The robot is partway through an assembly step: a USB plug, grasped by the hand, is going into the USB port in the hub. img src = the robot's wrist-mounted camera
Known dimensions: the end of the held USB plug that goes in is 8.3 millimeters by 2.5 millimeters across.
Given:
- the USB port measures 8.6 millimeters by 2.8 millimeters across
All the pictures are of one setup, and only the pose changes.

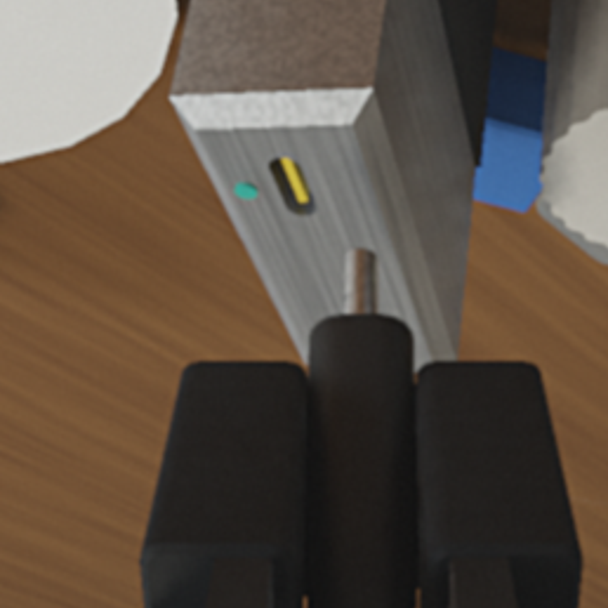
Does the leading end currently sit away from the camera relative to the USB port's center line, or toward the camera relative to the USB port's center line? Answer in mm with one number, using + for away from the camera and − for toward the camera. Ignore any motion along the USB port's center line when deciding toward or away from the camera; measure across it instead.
-5.7

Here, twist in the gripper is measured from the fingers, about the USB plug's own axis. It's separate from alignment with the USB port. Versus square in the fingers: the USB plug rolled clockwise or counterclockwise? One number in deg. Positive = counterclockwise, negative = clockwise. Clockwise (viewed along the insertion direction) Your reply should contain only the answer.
0

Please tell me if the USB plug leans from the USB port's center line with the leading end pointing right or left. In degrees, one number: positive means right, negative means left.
-6

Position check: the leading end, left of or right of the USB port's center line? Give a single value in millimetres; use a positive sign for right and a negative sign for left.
6.6

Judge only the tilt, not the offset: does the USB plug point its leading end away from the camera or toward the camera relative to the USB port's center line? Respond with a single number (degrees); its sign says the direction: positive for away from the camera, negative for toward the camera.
5

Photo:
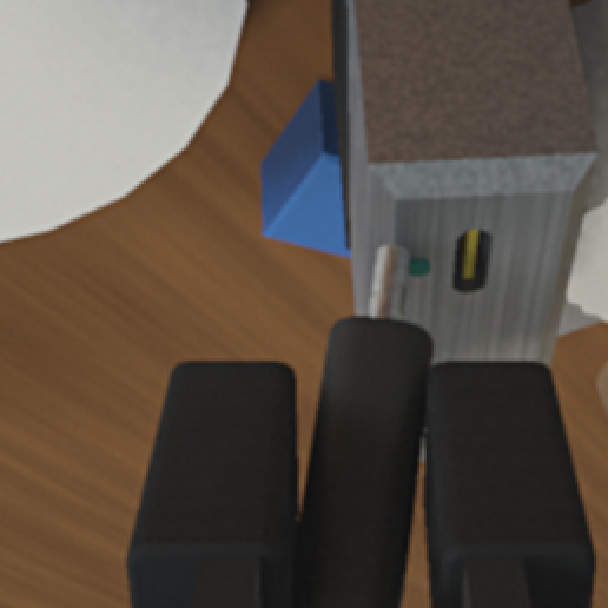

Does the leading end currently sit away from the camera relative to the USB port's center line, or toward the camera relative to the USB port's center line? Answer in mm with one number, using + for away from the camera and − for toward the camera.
-1.7

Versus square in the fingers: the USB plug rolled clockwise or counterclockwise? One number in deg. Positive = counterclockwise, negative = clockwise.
0

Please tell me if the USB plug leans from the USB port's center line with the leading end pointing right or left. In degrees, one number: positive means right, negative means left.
12

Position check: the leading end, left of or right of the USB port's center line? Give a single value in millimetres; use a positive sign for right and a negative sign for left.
-6.2

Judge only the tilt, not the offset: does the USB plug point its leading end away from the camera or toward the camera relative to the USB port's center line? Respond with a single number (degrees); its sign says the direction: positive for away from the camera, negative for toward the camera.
-5

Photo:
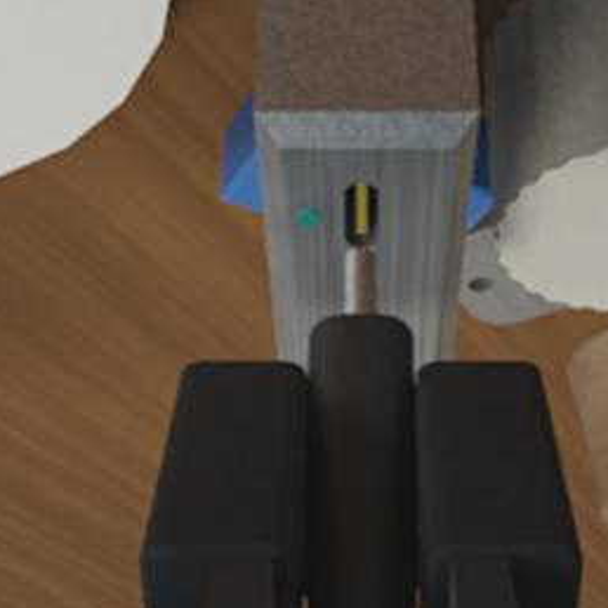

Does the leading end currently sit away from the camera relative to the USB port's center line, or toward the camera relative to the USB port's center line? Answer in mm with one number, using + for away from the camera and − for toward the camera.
0.0

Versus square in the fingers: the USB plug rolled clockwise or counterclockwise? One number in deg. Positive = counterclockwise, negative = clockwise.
0

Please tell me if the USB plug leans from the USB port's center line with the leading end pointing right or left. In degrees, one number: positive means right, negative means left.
0

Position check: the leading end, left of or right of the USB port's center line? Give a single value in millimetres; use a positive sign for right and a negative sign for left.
0.0

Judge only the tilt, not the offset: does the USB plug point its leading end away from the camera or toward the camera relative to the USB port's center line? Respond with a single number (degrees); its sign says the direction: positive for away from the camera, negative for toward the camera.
0

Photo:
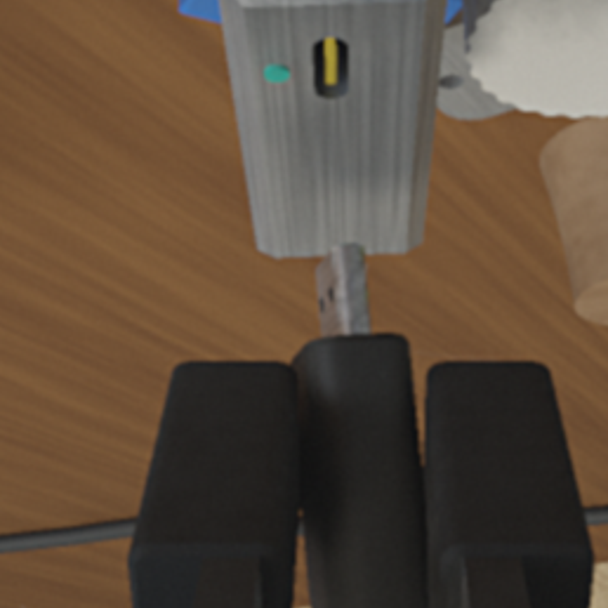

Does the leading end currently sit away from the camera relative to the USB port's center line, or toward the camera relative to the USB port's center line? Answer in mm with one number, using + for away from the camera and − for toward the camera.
1.6

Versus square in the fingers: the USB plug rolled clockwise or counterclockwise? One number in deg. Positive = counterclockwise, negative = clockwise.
-13

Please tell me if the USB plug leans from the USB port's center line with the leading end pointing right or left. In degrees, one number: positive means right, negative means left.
-3

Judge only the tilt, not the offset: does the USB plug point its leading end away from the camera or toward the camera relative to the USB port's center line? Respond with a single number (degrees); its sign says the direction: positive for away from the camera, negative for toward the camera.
-12

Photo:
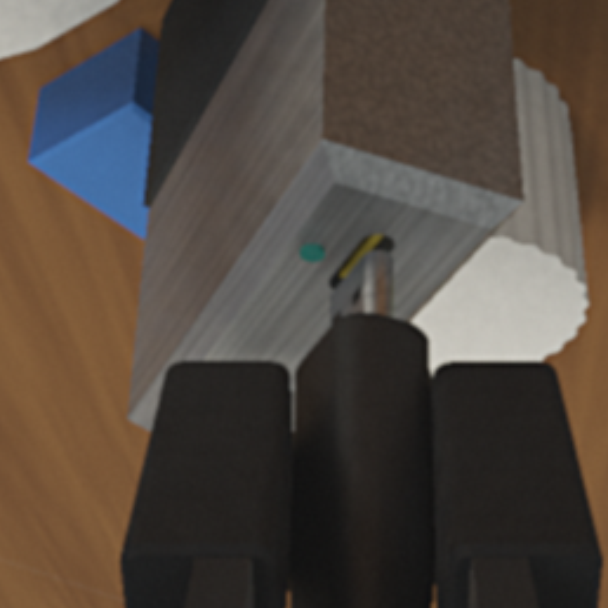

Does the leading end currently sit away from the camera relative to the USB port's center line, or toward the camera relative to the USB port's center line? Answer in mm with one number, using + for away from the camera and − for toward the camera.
-0.1

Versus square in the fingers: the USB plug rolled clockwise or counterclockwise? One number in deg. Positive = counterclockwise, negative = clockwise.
-26

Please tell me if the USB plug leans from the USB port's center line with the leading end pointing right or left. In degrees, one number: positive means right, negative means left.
0

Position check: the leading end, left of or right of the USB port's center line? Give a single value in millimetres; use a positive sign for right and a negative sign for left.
0.0

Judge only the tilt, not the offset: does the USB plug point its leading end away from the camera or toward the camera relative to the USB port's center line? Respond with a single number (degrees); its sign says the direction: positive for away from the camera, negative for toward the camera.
0

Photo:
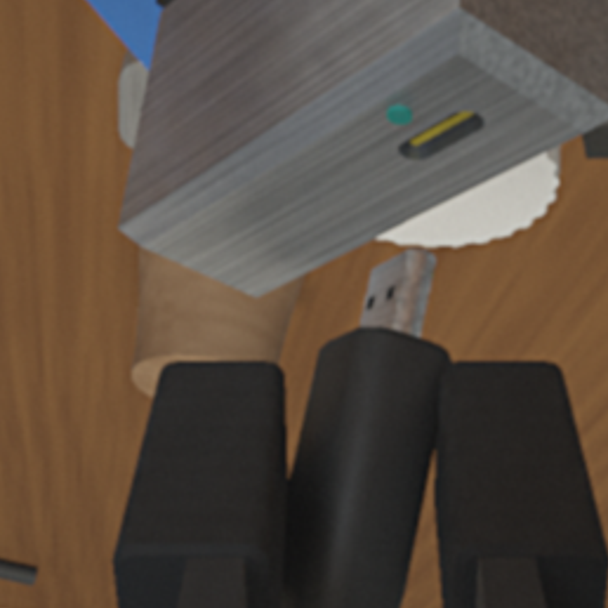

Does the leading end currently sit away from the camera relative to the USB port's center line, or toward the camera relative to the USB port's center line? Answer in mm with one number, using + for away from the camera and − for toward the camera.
2.4

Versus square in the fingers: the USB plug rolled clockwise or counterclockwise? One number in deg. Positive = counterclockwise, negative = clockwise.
-24

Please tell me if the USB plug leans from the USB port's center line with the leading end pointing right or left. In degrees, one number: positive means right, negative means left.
6

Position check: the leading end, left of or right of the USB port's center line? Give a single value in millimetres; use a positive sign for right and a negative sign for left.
-1.9

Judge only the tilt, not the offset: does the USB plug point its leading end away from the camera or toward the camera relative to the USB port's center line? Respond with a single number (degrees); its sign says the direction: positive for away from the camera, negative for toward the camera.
-9

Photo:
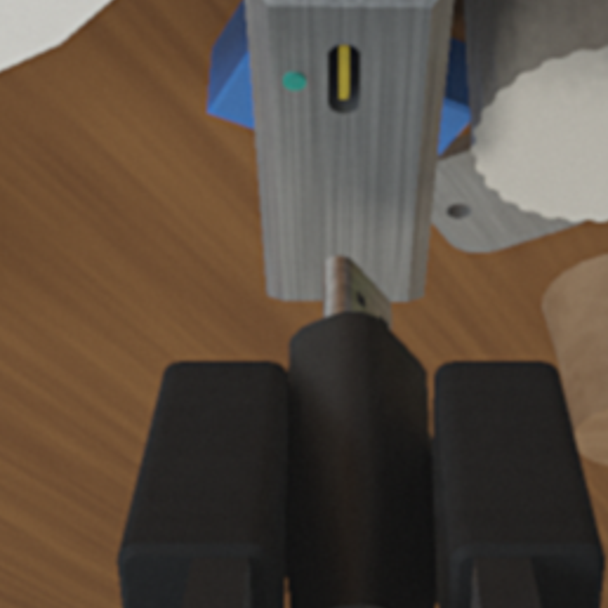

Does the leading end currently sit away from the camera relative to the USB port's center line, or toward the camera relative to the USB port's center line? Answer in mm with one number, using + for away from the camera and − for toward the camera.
2.0

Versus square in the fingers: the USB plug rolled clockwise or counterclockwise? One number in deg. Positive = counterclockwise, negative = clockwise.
30

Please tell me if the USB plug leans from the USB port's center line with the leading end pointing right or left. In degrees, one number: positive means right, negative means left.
-1

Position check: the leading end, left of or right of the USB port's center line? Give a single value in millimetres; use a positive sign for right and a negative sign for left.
1.2

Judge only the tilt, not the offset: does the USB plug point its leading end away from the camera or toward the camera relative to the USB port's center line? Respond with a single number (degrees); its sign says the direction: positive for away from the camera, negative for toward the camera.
4

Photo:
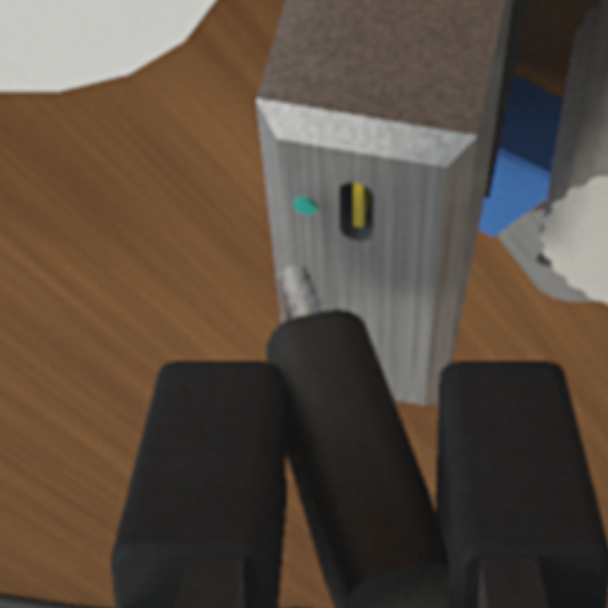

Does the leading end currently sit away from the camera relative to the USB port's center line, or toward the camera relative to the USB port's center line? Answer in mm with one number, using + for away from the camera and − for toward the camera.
2.1

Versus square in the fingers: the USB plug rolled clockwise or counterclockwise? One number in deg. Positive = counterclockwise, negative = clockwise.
1

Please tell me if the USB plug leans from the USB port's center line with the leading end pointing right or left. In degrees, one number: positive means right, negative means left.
-23

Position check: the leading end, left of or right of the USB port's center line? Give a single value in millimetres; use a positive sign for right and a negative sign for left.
-2.9

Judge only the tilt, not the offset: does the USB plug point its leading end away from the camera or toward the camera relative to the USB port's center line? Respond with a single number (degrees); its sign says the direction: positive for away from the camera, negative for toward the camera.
21
